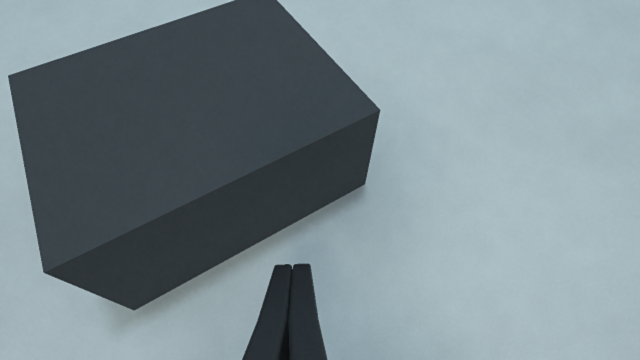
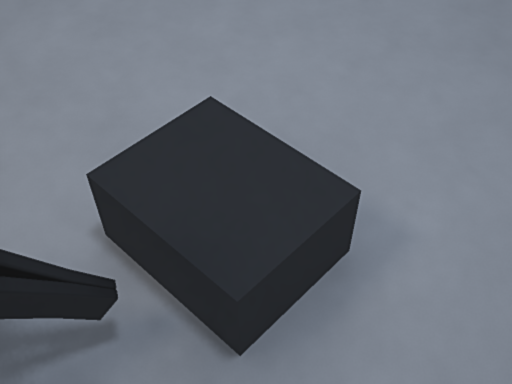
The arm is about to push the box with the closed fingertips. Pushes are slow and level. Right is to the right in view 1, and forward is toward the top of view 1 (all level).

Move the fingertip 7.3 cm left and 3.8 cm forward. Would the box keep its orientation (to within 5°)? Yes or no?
No
